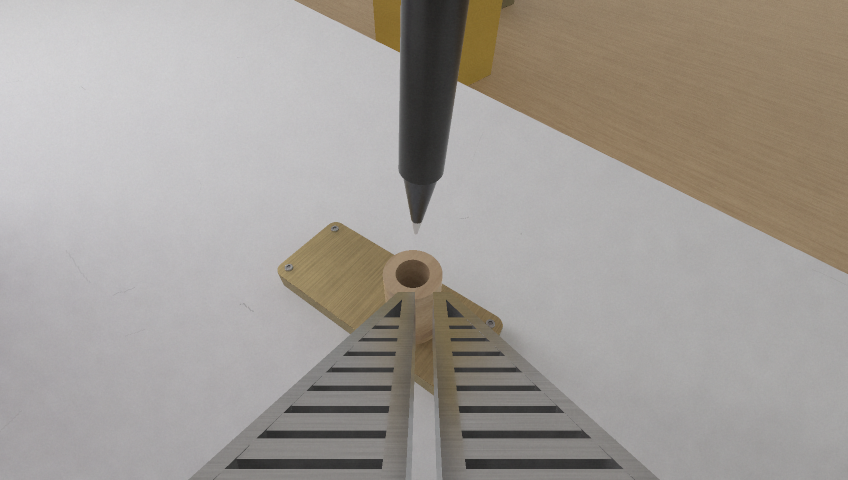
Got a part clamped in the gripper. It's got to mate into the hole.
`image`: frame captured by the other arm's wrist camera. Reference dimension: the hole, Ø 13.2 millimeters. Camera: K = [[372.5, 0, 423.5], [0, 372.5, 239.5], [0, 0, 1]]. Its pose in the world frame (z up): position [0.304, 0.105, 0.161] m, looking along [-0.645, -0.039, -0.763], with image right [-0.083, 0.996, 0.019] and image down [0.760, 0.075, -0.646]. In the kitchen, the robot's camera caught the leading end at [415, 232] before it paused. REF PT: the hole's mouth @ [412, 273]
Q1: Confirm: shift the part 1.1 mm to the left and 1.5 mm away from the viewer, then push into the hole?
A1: Not yet. That move goes the wrong way. Tilt the part's upper end 3 deg to the left and 4 deg away from the viewer, pivoting on its leading end. Shift the part 1.1 mm to the left and 1.5 mm toward the viewer. Then slide it straight in.
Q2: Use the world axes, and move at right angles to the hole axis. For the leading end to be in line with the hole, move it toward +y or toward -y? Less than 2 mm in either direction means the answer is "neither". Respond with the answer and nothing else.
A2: neither
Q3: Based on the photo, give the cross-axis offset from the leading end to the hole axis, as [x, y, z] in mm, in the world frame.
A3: [1.6, -1.0, 0.0]
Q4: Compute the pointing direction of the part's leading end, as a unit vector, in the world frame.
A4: [-0.07, -0.05, -1.00]
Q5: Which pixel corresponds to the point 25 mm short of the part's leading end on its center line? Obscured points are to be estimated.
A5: [420, 180]
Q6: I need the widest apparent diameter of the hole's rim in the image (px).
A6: 34
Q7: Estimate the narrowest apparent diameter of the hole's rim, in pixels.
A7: 28
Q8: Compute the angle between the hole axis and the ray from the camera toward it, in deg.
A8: 35
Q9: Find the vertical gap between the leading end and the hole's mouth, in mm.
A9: 21.8
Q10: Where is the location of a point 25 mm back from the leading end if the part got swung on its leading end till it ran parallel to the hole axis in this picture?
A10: [416, 175]
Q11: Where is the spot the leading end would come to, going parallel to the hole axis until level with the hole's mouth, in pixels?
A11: [415, 270]
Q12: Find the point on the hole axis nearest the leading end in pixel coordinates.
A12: [412, 236]
